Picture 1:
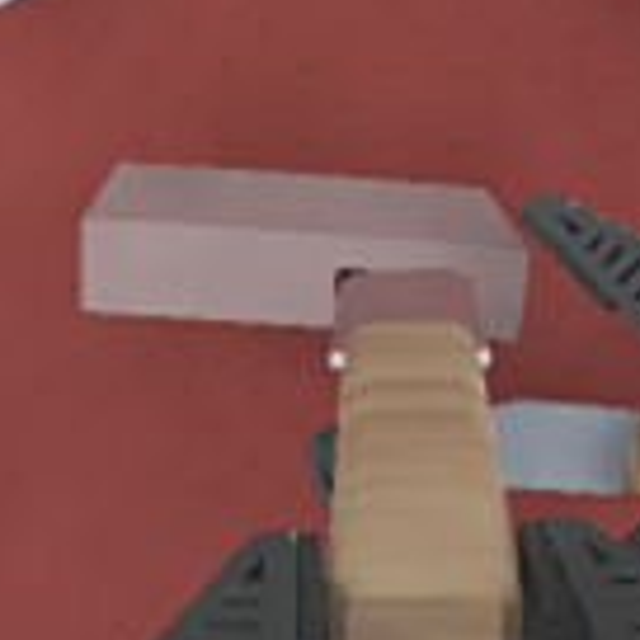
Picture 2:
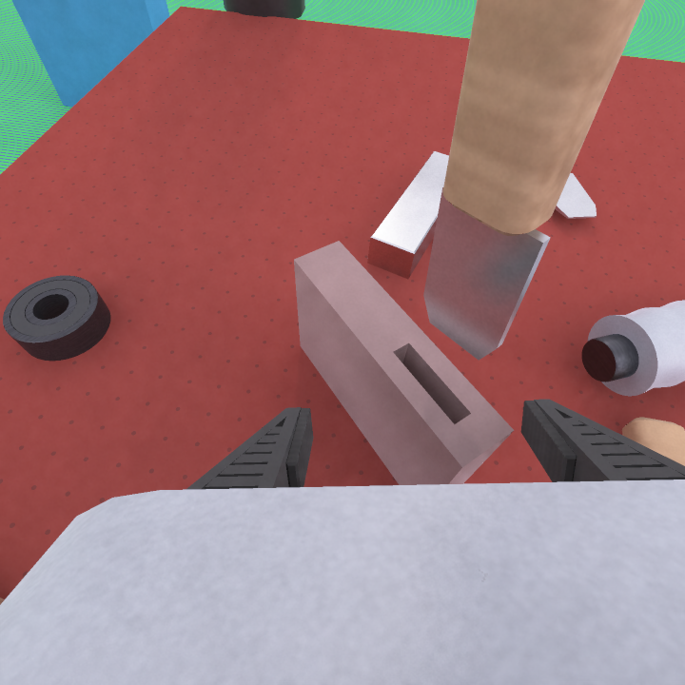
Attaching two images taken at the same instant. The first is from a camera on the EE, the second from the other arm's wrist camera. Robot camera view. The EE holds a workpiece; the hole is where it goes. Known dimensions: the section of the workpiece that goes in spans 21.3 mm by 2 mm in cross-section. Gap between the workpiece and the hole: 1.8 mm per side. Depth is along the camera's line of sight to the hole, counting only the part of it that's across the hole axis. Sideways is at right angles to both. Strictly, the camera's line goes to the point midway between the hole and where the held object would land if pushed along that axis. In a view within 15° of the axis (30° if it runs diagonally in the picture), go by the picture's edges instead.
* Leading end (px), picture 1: (404, 272)
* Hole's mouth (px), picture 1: (405, 287)
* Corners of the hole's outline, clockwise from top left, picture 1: (336, 267), (476, 277), (472, 307), (333, 297)
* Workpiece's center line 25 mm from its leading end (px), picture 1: (408, 327)
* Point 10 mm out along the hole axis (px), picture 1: (411, 305)
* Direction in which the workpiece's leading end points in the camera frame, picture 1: [0.13, -0.39, 0.91]
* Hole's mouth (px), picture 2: (430, 381)
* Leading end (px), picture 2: (454, 339)
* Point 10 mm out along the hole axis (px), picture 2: (439, 360)
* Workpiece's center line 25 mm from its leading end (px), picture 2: (477, 261)
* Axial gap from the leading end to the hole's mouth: 11.7 mm
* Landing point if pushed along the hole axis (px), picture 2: (443, 364)
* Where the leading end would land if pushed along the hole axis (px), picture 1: (397, 252)
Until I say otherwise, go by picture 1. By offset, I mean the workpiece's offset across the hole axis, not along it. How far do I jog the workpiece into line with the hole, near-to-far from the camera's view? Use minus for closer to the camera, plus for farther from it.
+6.5 mm
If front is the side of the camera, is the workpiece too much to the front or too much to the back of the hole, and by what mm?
Too much to the front, 6.5 mm.
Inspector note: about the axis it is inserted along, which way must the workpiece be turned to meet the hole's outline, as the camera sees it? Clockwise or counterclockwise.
clockwise
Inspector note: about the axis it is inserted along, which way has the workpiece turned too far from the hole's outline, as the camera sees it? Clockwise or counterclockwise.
counterclockwise
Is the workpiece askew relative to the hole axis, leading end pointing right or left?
Right
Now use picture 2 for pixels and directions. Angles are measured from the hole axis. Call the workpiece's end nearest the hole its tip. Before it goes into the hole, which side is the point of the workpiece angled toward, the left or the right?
It's angled toward the right.
